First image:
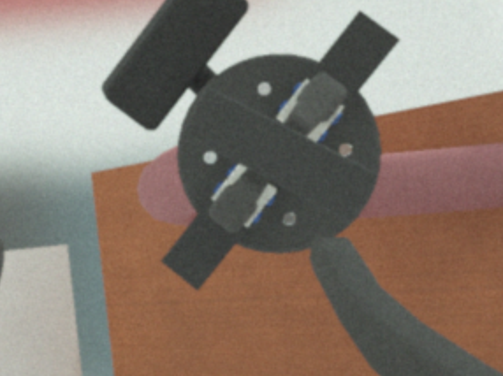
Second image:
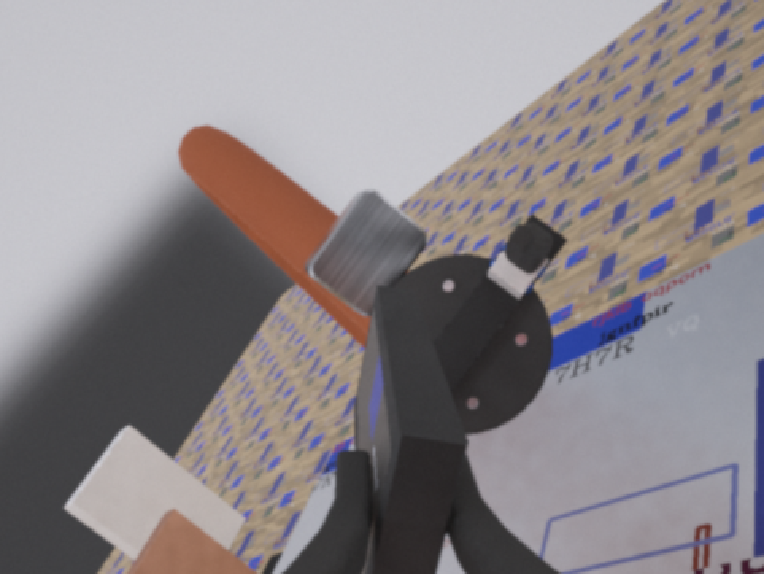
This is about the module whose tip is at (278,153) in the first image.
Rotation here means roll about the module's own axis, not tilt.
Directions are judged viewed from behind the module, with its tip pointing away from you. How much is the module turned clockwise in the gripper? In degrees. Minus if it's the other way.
10

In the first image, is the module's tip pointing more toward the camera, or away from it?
Toward
